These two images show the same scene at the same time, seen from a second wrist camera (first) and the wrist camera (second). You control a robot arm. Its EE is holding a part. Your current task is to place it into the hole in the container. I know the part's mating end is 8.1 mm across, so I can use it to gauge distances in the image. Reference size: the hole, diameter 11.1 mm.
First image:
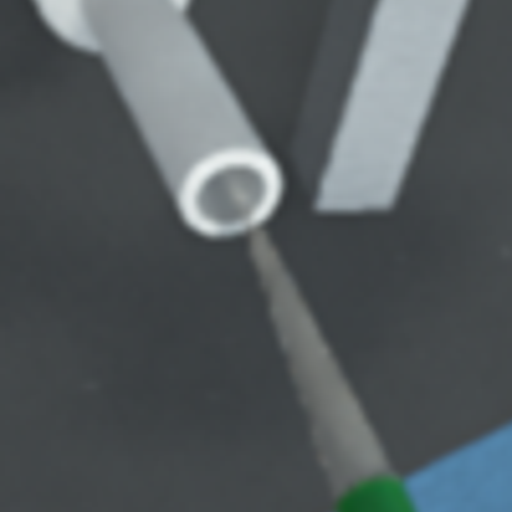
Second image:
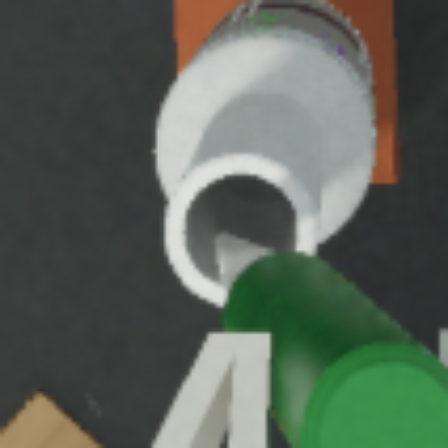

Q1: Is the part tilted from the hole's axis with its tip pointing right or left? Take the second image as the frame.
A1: Left

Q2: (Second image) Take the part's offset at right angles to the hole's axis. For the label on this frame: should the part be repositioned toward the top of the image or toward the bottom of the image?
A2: Top

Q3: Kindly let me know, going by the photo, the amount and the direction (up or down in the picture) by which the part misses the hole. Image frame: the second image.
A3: Down, 0.8 mm

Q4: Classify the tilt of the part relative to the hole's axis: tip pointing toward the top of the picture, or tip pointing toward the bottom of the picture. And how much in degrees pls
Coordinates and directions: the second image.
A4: 4° down

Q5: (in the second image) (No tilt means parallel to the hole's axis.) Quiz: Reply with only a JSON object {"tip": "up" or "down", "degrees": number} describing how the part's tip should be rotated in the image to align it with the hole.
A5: {"tip": "up", "degrees": 4}
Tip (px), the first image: (236, 189)
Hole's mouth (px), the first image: (231, 194)
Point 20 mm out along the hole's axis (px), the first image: (280, 282)
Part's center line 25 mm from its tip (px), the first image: (293, 323)
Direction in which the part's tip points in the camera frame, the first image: [-0.40, -0.81, 0.42]
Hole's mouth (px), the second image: (240, 231)
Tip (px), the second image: (222, 242)
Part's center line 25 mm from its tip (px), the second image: (248, 272)
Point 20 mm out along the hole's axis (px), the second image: (229, 269)
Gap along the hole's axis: 1.2 mm
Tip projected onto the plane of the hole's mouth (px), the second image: (223, 239)
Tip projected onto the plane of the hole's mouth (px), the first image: (233, 184)
